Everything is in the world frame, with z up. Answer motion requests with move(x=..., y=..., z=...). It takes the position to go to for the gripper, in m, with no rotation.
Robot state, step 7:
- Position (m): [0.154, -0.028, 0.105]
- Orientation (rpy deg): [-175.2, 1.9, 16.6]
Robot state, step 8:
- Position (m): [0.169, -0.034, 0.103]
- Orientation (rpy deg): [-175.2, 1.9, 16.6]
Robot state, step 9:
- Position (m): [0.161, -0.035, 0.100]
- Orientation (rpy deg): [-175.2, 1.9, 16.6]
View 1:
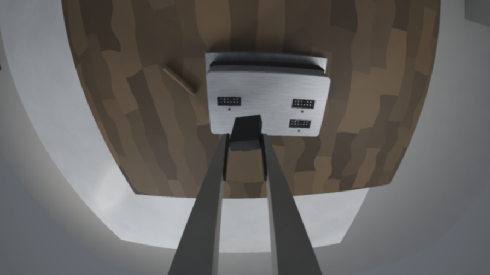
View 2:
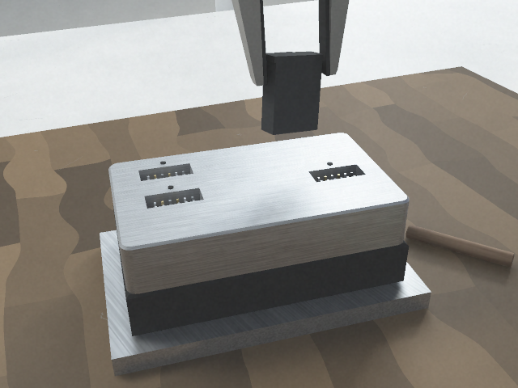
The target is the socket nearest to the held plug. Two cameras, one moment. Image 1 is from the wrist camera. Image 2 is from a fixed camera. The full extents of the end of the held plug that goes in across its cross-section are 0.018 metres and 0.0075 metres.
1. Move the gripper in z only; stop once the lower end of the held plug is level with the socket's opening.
move(x=0.161, y=-0.035, z=0.084)
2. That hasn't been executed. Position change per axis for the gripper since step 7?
[0.007, -0.007, -0.005]
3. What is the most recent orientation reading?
[-175.2, 1.9, 16.6]
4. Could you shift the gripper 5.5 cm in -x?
move(x=0.106, y=-0.035, z=0.100)
